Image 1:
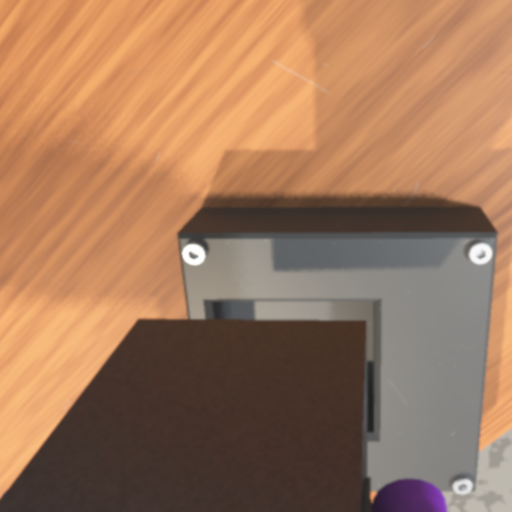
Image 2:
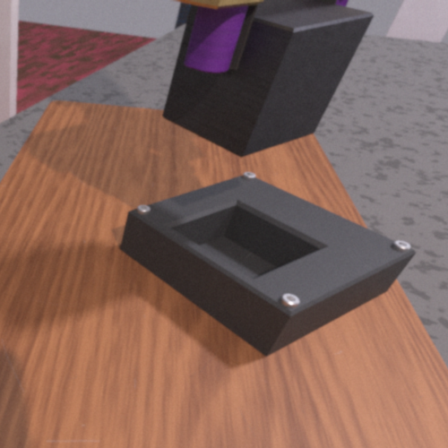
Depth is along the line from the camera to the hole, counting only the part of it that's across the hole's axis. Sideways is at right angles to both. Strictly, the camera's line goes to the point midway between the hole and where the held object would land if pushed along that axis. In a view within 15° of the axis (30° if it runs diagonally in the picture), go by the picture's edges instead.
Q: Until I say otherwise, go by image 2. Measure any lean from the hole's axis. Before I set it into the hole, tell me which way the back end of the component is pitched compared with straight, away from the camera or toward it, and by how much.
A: Toward the camera by 2.8°

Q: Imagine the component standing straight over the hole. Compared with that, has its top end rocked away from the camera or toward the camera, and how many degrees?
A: Toward the camera, 2.8 degrees.

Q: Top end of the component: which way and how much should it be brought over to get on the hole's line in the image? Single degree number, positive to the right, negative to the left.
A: -1.8°

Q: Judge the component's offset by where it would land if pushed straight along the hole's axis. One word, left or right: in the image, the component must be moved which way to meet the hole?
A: right

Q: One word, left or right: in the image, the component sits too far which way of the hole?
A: left

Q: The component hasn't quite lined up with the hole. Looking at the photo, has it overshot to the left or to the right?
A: It has overshot to the left.

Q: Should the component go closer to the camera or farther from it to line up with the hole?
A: Closer

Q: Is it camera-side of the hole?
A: No.
